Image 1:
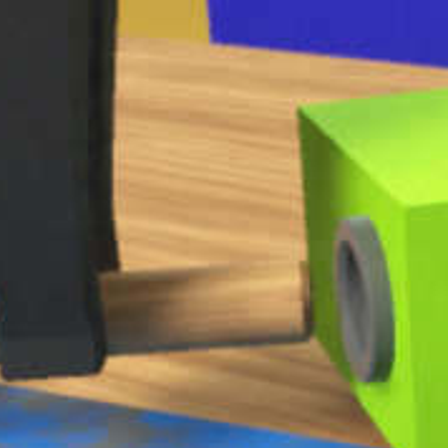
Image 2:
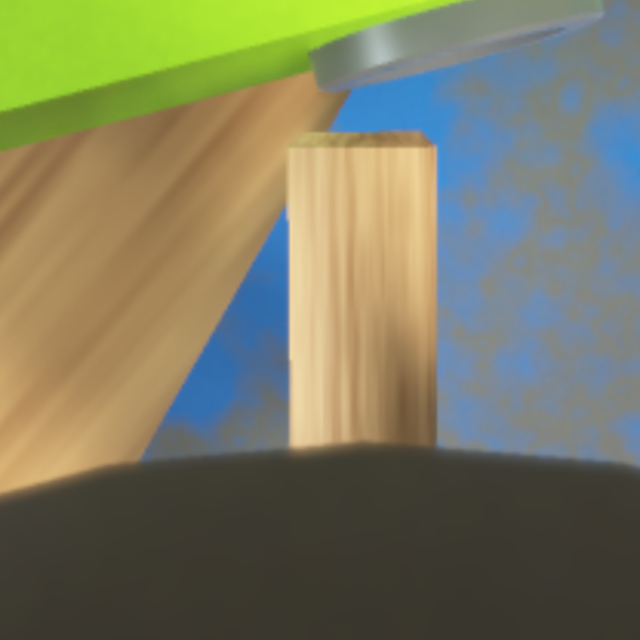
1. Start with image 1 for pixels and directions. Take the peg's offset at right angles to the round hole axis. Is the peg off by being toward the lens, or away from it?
Away from the lens, 9 mm.

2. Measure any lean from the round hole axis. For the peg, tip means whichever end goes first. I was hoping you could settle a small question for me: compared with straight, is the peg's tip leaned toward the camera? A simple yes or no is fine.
Yes

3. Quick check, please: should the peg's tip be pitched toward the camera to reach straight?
No

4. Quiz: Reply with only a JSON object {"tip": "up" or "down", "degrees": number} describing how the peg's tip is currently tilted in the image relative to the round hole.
{"tip": "down", "degrees": 3.4}

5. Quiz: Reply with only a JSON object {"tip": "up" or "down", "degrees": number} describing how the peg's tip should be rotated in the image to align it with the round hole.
{"tip": "up", "degrees": 3.4}

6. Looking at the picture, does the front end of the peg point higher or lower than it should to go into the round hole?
lower

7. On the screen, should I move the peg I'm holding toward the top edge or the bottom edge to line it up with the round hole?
bottom
